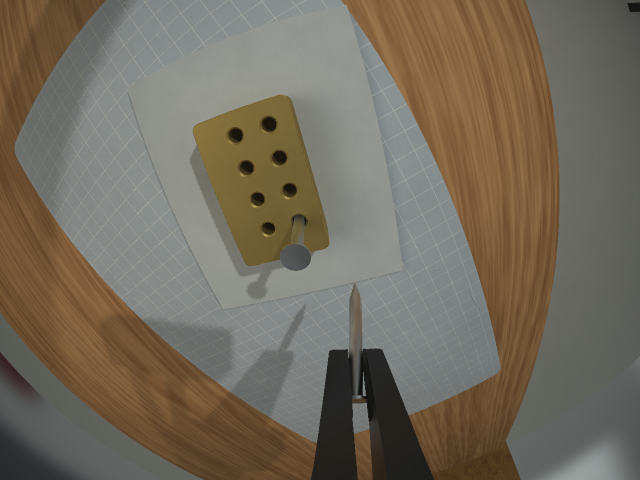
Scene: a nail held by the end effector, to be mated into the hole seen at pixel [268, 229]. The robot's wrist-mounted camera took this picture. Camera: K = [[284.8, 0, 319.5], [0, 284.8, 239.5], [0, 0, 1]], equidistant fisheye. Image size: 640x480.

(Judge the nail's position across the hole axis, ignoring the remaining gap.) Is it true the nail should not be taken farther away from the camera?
Yes
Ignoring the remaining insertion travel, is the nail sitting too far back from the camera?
Yes.
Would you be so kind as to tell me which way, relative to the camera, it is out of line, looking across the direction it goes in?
Away from the camera
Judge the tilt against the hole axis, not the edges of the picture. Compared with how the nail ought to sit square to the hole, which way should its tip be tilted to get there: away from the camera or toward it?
Away from the camera
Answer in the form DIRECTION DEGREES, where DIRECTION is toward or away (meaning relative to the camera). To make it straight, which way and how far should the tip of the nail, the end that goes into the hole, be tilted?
away 21
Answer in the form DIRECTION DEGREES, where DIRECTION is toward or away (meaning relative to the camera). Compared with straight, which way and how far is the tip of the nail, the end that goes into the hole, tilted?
toward 21
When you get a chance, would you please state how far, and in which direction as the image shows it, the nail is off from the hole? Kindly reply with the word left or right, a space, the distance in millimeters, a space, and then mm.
right 40.4 mm
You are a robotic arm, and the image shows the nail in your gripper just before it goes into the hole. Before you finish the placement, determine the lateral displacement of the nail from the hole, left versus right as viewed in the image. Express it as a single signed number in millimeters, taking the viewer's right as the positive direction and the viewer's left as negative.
+40.4 mm
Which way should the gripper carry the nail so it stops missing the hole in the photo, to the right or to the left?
It should carry it to the left.
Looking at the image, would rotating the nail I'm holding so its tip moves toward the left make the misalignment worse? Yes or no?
No
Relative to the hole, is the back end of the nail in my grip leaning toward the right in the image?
No
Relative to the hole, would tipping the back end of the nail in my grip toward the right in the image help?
Yes
